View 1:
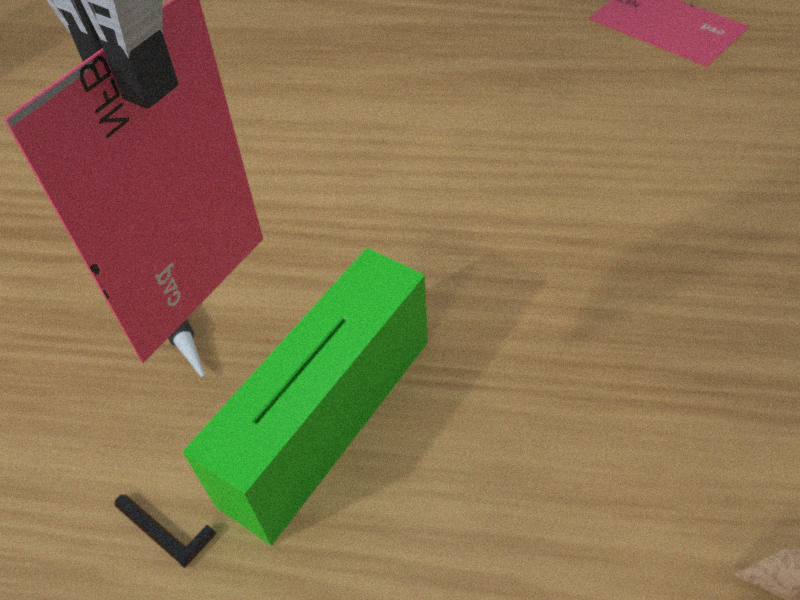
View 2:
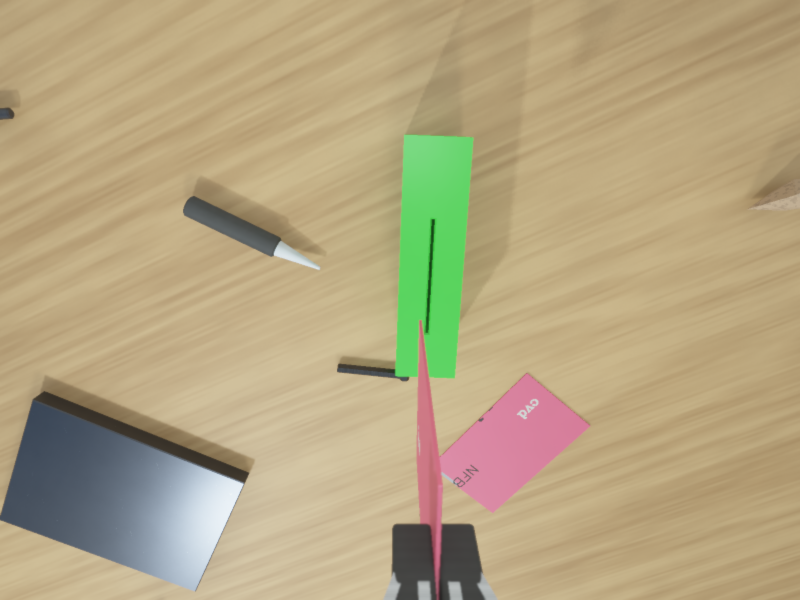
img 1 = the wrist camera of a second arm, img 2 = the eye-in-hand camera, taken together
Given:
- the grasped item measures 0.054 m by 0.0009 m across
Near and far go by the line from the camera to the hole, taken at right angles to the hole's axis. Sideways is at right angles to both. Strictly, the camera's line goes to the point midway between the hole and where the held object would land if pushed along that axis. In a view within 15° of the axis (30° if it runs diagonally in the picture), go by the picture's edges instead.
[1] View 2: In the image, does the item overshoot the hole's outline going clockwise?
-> No.
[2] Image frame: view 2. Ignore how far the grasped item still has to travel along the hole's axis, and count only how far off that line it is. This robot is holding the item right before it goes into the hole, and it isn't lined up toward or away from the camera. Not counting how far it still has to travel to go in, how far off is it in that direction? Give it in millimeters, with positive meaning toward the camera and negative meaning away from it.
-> -22.7 mm
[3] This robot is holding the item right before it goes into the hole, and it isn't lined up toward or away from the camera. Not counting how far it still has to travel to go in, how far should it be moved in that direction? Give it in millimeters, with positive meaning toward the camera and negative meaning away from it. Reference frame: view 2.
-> +22.7 mm
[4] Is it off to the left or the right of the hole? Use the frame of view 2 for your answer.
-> left
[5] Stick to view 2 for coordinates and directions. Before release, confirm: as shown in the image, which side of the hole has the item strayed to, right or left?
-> Left
